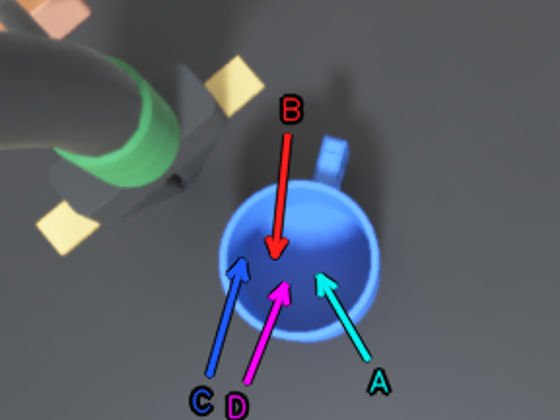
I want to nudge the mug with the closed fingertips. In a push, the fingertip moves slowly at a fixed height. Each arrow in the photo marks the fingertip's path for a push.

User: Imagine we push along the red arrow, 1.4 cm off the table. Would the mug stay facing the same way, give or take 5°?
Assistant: No.
